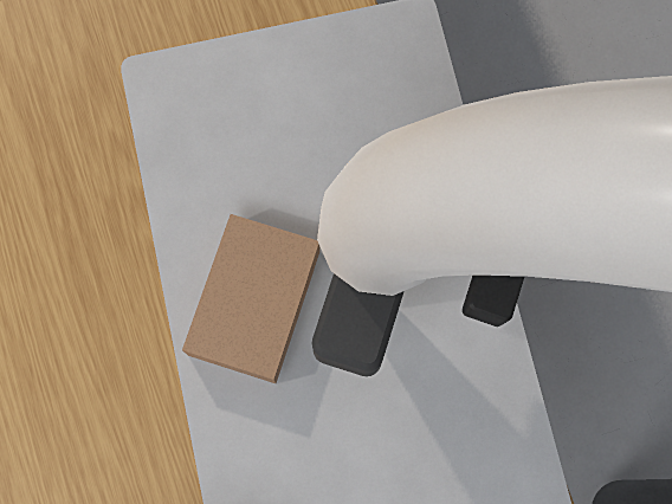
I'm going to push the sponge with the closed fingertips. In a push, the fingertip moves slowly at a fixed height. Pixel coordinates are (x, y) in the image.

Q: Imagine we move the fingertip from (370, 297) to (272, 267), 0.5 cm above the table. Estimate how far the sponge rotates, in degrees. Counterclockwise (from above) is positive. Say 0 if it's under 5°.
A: 25
